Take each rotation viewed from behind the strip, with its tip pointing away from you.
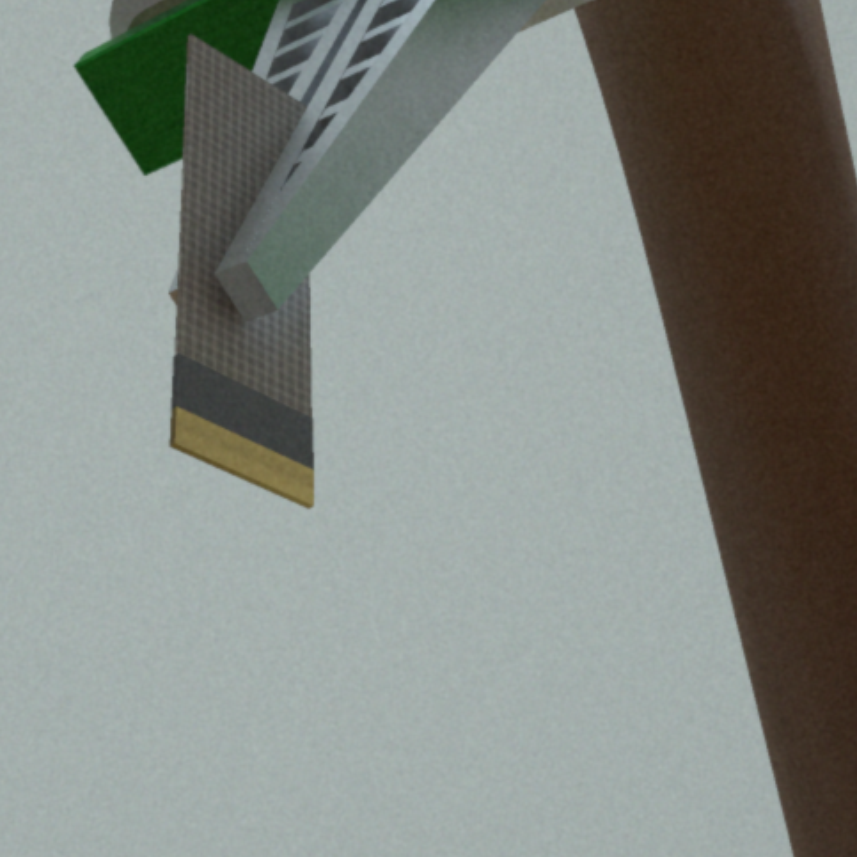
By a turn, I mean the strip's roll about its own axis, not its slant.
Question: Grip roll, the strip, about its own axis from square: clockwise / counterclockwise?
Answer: clockwise
